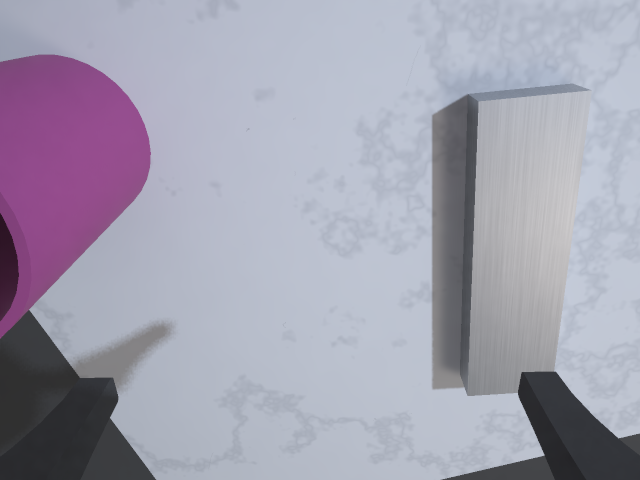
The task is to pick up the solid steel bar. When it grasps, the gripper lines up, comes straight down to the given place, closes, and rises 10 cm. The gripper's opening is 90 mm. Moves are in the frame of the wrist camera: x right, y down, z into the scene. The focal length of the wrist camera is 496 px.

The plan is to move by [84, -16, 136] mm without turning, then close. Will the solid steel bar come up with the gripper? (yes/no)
yes

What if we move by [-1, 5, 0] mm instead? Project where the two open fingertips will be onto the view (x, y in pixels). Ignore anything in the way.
[112, 408] and [515, 403]

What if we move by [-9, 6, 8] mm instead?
[90, 402] and [465, 398]

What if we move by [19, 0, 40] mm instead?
[233, 348] and [531, 344]

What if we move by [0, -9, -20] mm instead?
[70, 373] and [565, 366]

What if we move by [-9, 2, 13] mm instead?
[103, 379] and [463, 374]

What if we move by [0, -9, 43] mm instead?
[172, 317] and [463, 312]
